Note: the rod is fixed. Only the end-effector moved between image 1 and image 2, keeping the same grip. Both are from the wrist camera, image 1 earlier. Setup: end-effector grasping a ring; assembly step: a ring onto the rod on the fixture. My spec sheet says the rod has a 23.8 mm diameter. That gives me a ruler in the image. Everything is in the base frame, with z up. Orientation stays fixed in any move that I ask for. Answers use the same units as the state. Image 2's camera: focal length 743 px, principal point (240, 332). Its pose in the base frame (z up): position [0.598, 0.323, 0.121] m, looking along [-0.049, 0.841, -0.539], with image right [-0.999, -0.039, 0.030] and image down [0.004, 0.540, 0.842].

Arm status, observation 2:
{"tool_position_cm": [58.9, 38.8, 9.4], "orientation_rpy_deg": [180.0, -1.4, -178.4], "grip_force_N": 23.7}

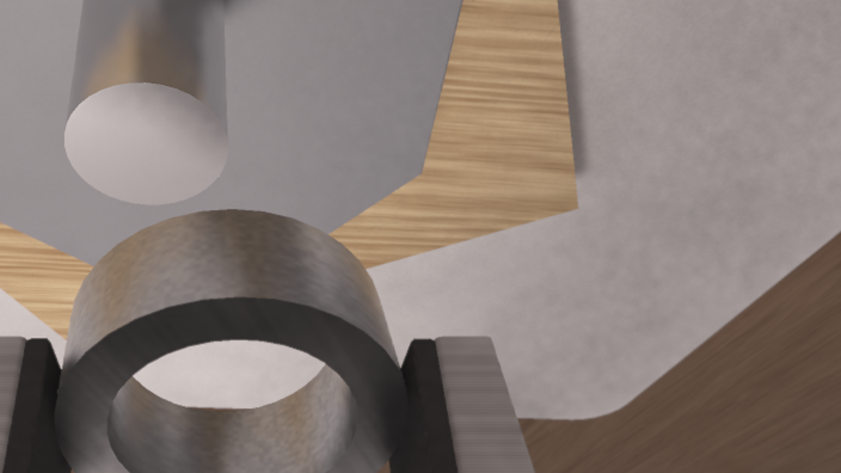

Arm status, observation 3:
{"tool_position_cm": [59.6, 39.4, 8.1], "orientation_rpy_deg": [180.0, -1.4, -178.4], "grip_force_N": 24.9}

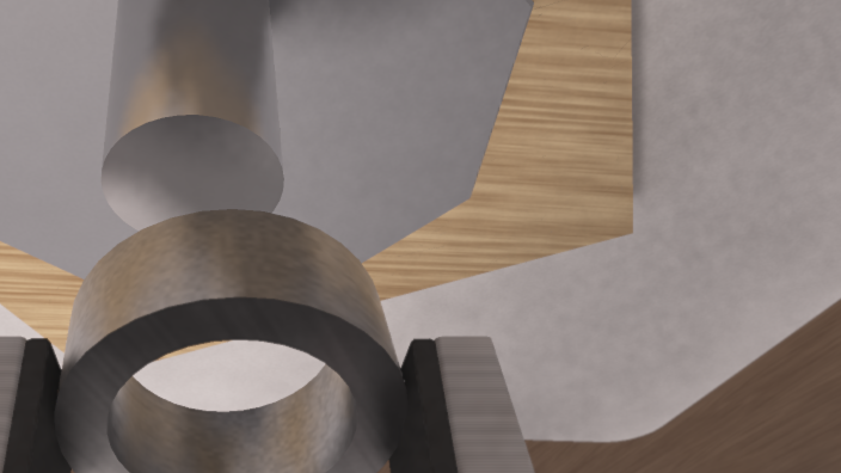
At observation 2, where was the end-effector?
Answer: [58.9, 38.8, 9.4]

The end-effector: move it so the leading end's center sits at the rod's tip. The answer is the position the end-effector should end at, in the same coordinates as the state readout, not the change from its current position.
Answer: [60.0, 39.2, 5.9]
